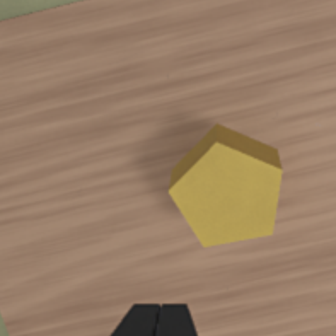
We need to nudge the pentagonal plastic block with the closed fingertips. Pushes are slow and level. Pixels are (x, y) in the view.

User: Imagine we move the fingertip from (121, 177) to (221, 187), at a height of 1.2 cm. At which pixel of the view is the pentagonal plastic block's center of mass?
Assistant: (228, 186)

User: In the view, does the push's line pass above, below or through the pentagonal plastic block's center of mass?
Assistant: Through it

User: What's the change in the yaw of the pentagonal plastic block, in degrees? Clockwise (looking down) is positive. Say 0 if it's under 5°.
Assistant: 0
